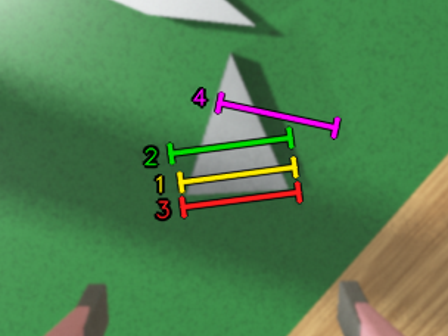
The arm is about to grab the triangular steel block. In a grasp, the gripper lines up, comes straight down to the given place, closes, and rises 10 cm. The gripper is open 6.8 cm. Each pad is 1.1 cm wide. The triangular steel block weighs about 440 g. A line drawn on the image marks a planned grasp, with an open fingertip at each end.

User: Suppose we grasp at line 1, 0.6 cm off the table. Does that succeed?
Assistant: Yes
